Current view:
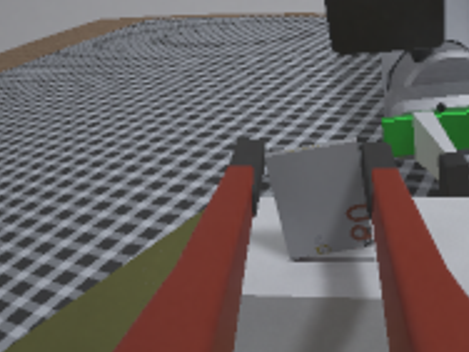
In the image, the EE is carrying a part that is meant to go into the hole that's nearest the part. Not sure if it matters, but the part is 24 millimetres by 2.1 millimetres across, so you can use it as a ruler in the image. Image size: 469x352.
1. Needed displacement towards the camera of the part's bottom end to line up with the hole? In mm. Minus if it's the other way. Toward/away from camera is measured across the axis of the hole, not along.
+1.9

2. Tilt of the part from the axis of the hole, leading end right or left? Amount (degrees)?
7° right

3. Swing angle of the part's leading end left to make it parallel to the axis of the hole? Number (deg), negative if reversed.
+7

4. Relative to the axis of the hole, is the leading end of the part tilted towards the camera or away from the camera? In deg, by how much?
1° towards

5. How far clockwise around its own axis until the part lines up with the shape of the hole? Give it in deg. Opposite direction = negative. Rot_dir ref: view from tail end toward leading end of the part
+7

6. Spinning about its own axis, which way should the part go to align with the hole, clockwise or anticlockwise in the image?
It should go clockwise.
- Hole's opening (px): (331, 259)
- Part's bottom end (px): (331, 251)
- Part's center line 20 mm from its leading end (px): (318, 188)
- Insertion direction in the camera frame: [0.03, 0.91, 0.41]
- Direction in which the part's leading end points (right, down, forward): [0.15, 0.90, 0.40]
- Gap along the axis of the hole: 1.6 mm
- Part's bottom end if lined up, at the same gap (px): (331, 254)
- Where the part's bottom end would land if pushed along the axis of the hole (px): (332, 255)
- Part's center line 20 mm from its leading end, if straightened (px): (327, 187)
